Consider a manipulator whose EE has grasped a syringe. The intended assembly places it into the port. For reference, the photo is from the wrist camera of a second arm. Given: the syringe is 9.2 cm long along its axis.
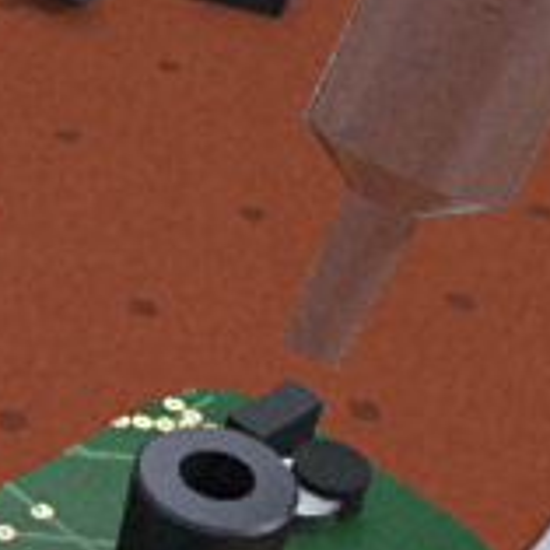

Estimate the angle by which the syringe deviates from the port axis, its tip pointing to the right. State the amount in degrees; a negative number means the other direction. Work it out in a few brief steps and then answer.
Tip at (309, 351)
20 mm back along its center line: (441, 85)
If it were straight, that would be at (380, 96)
The difference has a component of 59.3 px to the right
At about 16.17 px/mm, that's 59.3 / 16.17 = 3.7 mm
Its back end leans asin(3.7 / 20) = 11° that way, so its tip points to the left
So: -11
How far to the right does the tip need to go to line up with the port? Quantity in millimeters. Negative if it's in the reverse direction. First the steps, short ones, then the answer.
Tip at (309, 351), port at (217, 475)
Gap along the axis ≈ 10.1 mm
Pushed straight in, it lands at (278, 461)
Its miss has a component of 55.7 px to the right
Scale that way ≈ 14.2 px/mm
Offset = 55.7 / 14.2 = 3.9 mm
So: -3.9
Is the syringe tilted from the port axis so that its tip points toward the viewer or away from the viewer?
Toward
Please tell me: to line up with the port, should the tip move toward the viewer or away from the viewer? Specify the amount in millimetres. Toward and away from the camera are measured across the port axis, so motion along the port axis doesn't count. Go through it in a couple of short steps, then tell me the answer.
Tip at (309, 351), port at (217, 475)
Gap along the axis ≈ 10.1 mm
Pushed straight in, it lands at (278, 461)
Its miss has a component of 28.9 px away from the viewer
Scale that way ≈ 8.64 px/mm
Offset = 28.9 / 8.64 = 3.3 mm
So: 3.3 mm toward
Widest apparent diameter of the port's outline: 80 px
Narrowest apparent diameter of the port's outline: 49 px
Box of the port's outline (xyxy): [178, 449, 256, 501]
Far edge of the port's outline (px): (223, 451)
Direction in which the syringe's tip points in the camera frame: [-0.35, 0.87, 0.34]
